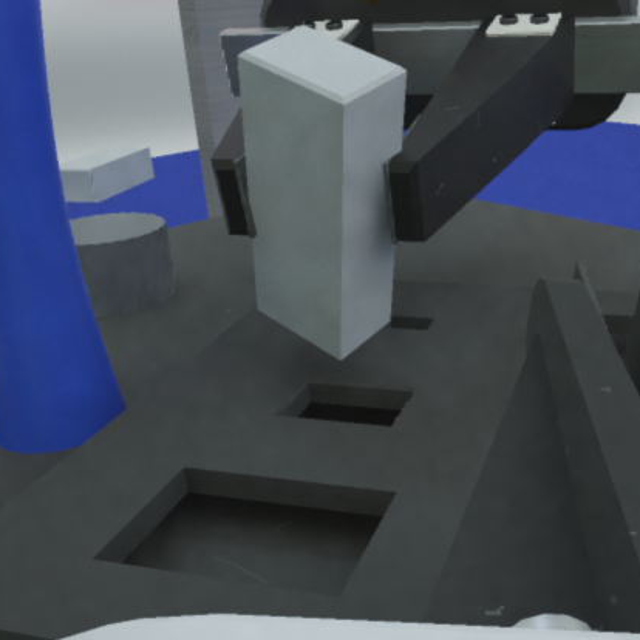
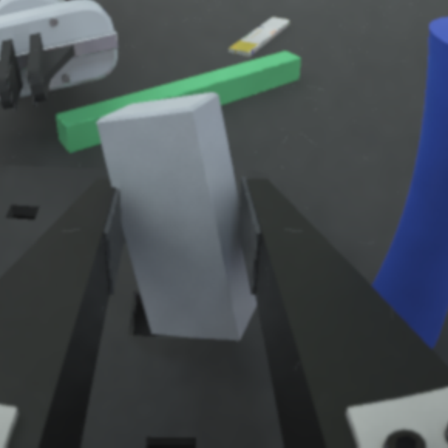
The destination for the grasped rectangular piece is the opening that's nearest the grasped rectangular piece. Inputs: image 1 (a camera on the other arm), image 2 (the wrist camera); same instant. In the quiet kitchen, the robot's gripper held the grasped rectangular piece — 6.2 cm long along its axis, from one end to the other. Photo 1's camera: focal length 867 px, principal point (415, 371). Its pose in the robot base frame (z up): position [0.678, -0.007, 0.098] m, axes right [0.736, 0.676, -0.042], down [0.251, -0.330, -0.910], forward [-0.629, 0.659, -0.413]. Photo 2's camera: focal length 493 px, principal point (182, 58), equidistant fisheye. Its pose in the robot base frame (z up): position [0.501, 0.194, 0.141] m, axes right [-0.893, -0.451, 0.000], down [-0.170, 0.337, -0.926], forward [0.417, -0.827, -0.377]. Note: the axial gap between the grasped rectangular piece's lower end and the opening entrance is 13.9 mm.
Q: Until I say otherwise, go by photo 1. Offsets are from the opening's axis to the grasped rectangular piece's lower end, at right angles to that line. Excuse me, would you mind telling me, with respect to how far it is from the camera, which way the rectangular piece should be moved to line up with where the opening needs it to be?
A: Nearer the camera

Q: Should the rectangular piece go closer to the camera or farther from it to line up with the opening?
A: Closer

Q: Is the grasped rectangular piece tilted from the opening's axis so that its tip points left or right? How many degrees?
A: left, 4°

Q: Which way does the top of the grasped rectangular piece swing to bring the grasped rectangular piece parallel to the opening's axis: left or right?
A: left

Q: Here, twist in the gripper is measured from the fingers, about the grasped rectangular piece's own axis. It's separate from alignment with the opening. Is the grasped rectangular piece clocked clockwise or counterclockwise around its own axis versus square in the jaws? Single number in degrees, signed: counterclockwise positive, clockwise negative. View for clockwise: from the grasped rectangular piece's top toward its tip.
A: -23

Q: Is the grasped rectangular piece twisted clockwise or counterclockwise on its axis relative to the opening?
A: clockwise

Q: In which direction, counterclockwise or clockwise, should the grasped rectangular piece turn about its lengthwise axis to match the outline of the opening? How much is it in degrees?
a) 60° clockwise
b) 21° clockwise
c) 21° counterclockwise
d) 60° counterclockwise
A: c

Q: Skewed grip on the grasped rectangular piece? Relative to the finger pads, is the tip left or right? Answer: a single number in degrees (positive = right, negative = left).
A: -12

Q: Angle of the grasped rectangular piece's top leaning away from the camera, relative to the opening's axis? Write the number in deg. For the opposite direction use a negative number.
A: -22

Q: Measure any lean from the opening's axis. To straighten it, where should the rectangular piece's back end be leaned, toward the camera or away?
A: It should be leaned away from the camera.
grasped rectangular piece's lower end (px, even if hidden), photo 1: (324, 318)
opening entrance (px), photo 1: (347, 401)
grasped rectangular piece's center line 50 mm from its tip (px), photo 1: (322, 121)
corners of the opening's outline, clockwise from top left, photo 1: (308, 380), (413, 389), (390, 425), (277, 414)
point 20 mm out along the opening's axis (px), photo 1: (339, 316)
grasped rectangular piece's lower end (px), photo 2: (206, 321)
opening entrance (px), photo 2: (173, 313)
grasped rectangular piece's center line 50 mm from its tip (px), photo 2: (168, 153)
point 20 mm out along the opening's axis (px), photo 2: (172, 272)
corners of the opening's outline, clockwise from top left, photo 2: (134, 292), (212, 293), (214, 335), (130, 334)
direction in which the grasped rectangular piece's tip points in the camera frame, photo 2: [0.20, 0.98, 0.06]
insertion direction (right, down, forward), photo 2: [0.00, 0.93, 0.38]
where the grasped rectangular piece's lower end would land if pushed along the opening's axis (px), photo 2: (204, 348)
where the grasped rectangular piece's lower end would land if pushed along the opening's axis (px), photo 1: (329, 372)
